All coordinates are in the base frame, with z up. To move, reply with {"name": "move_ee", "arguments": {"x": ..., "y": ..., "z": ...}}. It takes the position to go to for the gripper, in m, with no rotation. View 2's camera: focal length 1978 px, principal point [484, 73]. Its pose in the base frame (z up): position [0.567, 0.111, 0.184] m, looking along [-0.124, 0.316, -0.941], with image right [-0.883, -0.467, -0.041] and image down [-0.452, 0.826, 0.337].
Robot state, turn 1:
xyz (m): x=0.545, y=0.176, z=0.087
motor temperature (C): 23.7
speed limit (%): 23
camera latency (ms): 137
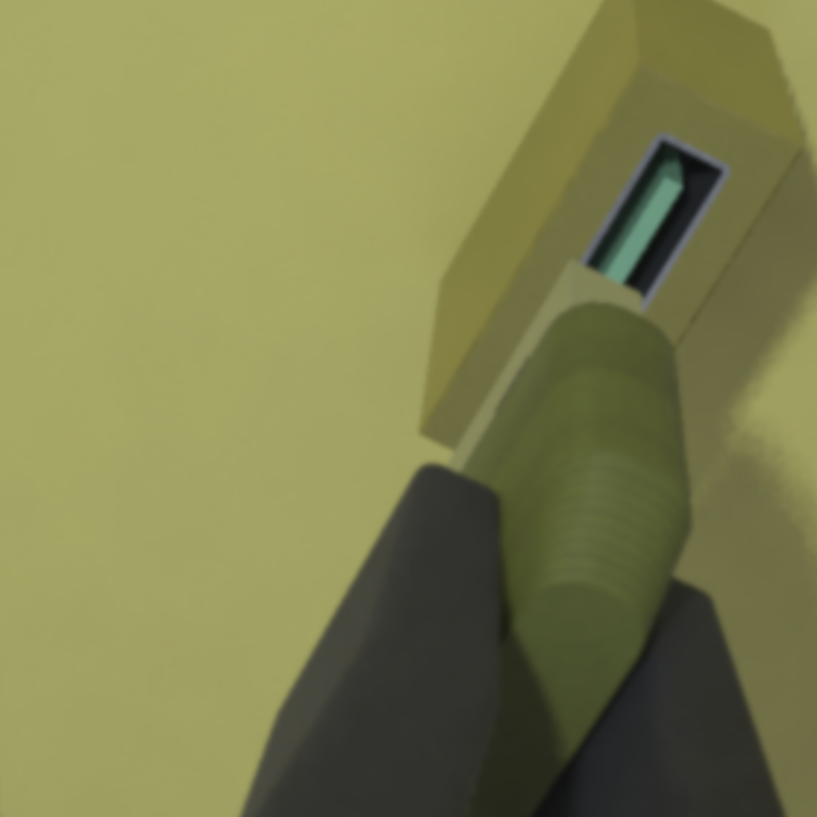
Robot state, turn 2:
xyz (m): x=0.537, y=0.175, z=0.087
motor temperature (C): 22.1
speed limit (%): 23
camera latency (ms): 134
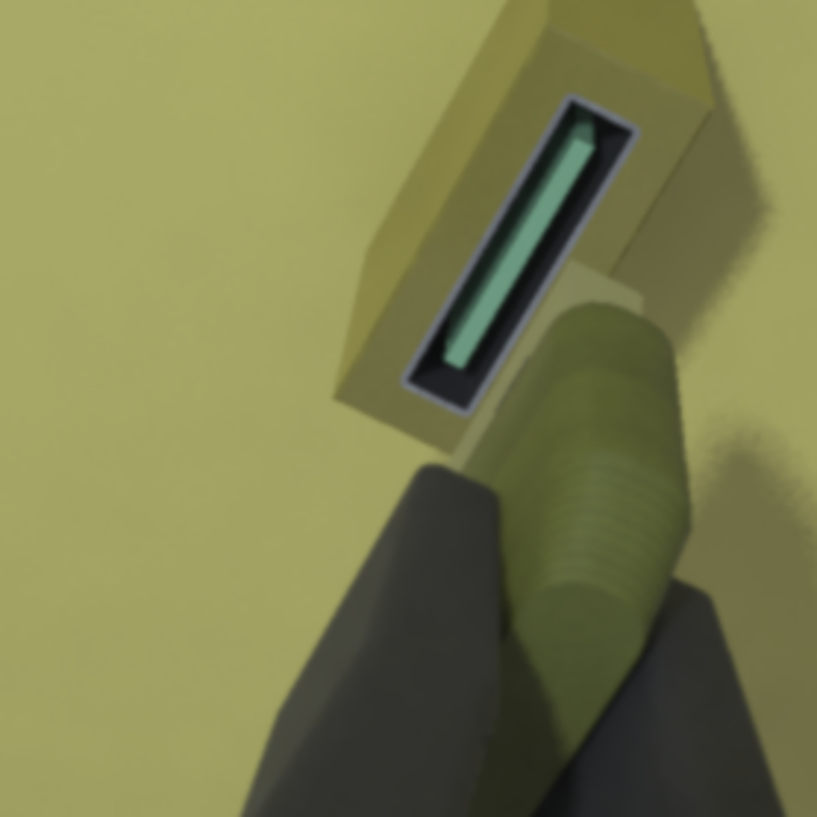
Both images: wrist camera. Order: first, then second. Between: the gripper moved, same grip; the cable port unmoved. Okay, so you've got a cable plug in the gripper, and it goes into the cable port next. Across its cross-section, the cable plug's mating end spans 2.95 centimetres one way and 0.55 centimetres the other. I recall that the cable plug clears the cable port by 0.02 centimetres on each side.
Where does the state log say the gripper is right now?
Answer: x=0.537, y=0.175, z=0.087
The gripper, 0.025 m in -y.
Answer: {"name": "move_ee", "arguments": {"x": 0.537, "y": 0.150, "z": 0.087}}
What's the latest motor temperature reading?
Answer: 22.1 C
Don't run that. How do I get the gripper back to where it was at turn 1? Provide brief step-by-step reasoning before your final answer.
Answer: Now at x=0.537, y=0.175, z=0.087
Move by x=0.008, y=0.001, z=0.000
x: 0.537 + 0.008 = 0.545
y: 0.175 + 0.001 = 0.176
z: 0.087 + 0.000 = 0.087
Answer: {"name": "move_ee", "arguments": {"x": 0.545, "y": 0.176, "z": 0.087}}
